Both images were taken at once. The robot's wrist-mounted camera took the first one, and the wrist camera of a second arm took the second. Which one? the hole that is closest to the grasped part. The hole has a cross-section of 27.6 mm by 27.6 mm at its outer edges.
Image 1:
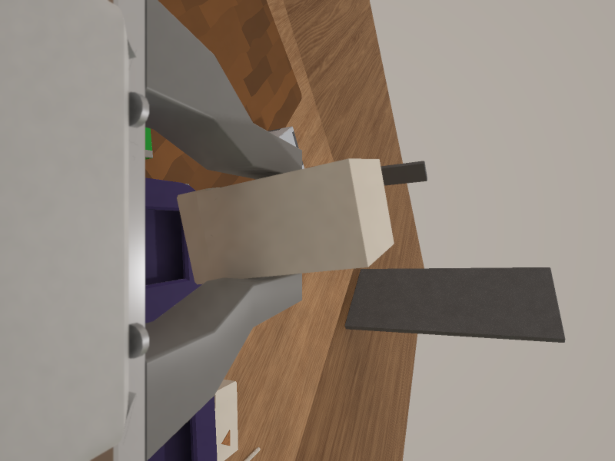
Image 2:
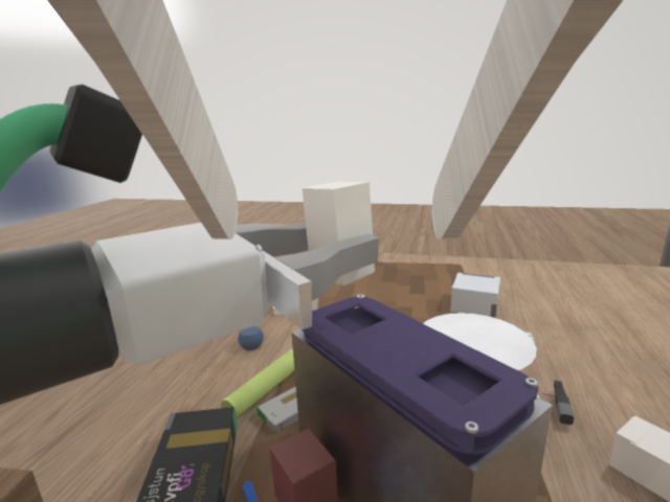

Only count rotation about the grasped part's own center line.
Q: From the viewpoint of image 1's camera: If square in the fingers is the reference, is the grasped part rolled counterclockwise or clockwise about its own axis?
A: counterclockwise
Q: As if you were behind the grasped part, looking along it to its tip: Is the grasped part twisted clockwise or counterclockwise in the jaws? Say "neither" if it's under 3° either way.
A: counterclockwise
